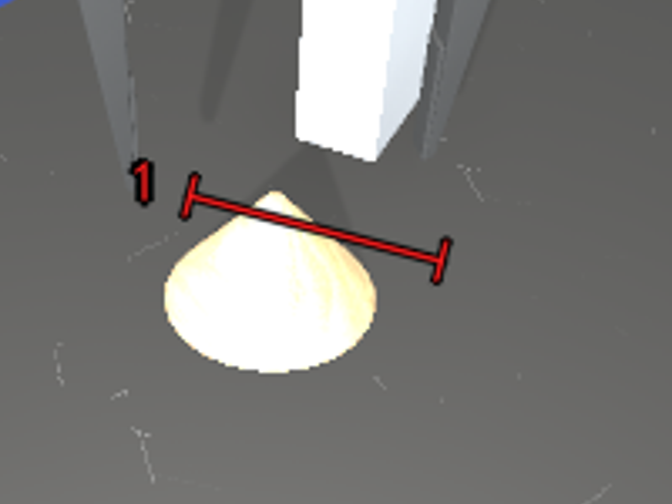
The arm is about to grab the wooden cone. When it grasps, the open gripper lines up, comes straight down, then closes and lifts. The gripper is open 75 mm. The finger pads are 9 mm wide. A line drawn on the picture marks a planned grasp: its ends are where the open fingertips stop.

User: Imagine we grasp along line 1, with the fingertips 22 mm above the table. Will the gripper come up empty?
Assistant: Yes.
